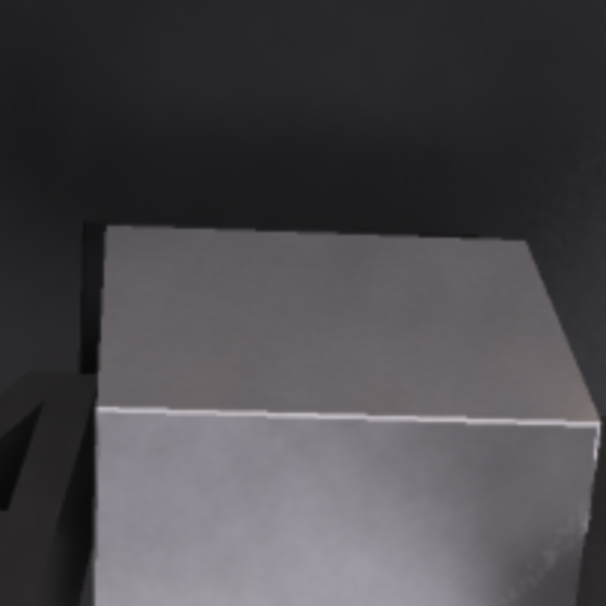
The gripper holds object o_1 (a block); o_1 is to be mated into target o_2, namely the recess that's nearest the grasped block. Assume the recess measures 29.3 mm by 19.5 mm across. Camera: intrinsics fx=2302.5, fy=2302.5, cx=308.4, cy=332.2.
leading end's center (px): [308, 358]
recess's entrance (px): [275, 350]
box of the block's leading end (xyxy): [99, 224, 524, 484]
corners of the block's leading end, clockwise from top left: [106, 224], [524, 239], [499, 484], [99, 473]
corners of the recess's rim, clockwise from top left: [82, 220], [480, 235], [457, 471], [76, 461]
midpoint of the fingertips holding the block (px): [329, 471]
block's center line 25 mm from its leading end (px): [334, 528]
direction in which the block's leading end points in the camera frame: [-0.06, -0.39, 0.92]
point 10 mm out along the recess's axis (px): [282, 406]
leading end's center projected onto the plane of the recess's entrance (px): [298, 291]
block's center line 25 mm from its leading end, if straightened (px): [334, 528]

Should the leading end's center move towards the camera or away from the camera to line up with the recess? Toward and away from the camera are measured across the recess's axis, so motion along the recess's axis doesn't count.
away

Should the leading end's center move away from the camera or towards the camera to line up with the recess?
away

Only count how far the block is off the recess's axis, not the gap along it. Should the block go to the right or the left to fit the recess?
It should go to the left.

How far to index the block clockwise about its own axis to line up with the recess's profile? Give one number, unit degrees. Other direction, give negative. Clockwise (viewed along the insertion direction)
0.0
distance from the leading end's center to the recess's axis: 5 mm
